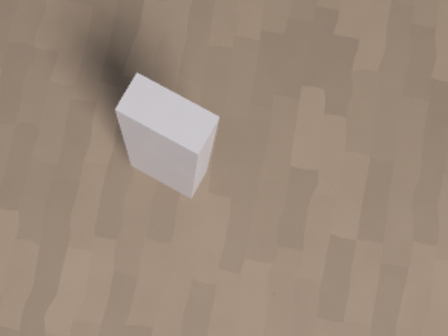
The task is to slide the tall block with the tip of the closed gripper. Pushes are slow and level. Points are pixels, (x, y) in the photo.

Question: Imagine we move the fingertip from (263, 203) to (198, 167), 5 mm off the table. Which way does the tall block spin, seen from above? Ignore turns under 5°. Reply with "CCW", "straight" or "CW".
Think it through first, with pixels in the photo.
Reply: In the photo, it goes mostly left.
The center of mass is at (168, 145). Projected to the push's height, it's at (168, 166).
The push's line passes above the center of mass.
Pushing left, above the center of mass, turns it counterclockwise.
Answer: CCW
